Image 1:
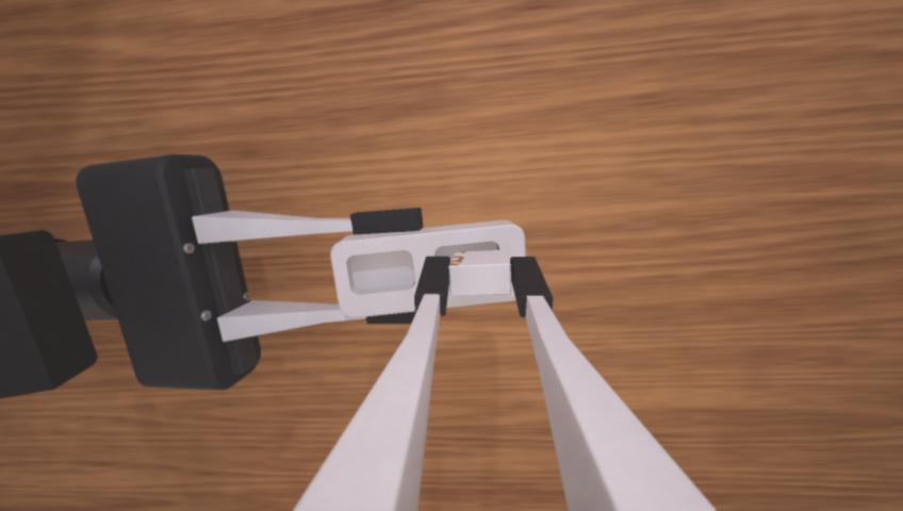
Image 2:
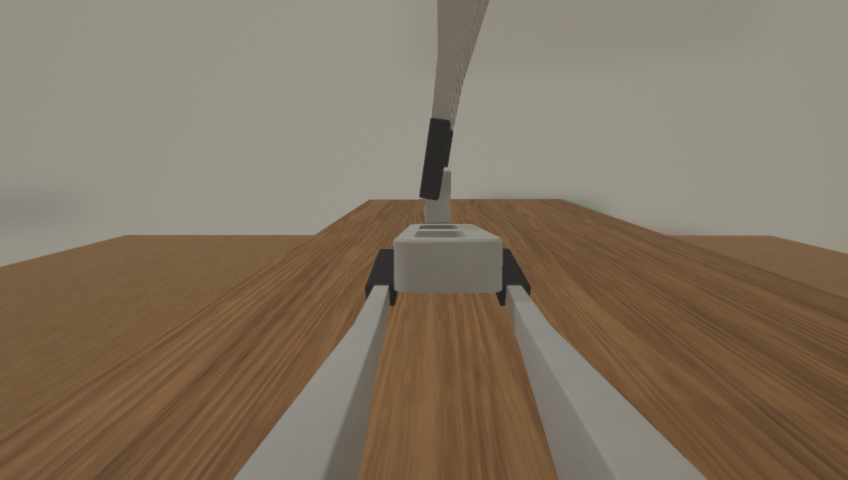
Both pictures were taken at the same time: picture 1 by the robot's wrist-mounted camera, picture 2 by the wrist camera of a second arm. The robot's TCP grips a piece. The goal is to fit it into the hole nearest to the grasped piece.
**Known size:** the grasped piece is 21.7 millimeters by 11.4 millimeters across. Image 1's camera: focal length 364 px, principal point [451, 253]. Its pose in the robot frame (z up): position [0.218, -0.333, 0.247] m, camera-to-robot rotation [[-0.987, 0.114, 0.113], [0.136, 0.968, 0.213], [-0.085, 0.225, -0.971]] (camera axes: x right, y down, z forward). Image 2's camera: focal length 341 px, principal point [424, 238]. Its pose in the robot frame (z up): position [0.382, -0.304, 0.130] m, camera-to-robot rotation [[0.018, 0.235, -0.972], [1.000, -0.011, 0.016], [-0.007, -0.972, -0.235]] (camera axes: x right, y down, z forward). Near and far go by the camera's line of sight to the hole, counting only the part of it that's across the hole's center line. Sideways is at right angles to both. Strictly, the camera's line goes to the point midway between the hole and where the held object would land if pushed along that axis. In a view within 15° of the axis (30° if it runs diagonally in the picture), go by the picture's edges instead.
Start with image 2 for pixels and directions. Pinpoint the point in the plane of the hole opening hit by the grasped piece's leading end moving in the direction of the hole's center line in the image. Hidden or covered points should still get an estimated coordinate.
[437, 226]
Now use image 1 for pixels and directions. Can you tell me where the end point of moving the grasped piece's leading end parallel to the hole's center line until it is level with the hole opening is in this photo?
[480, 262]
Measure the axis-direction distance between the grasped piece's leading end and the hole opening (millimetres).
3.8 mm
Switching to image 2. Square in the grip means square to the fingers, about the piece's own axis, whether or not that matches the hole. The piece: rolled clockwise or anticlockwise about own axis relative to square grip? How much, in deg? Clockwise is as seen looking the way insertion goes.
anticlockwise, 4°
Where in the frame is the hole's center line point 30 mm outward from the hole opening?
[438, 160]
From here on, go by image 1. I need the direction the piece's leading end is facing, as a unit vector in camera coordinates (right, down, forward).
[0.11, -0.22, 0.97]
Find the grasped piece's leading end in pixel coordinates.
[481, 264]
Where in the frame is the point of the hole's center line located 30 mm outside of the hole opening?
[476, 284]
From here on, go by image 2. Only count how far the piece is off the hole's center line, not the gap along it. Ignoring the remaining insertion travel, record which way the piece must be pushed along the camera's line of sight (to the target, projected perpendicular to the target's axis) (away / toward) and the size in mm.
Toward, 5.2 mm
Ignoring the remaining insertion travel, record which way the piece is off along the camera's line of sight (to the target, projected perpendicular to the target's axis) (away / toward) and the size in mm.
Away, 5.2 mm
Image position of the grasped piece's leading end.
[437, 218]
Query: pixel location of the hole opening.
[438, 226]
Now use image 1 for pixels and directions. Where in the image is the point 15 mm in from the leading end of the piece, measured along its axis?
[480, 274]
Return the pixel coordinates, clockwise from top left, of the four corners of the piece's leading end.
[455, 253], [506, 250], [507, 275], [457, 277]
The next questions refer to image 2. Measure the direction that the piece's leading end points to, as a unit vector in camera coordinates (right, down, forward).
[0.01, 0.97, 0.26]
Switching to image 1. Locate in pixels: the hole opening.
[468, 263]
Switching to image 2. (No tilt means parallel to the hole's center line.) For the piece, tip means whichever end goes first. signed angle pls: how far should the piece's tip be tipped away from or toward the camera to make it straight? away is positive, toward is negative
-9°
